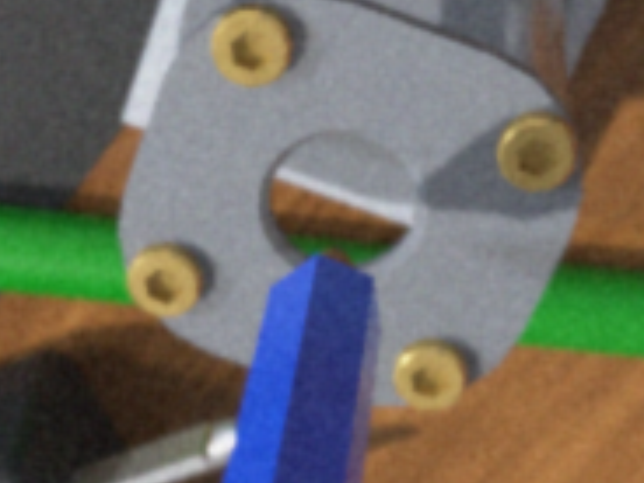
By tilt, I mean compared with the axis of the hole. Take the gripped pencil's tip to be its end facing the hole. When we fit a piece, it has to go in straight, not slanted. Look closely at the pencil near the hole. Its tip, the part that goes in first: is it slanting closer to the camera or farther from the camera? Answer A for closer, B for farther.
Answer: B
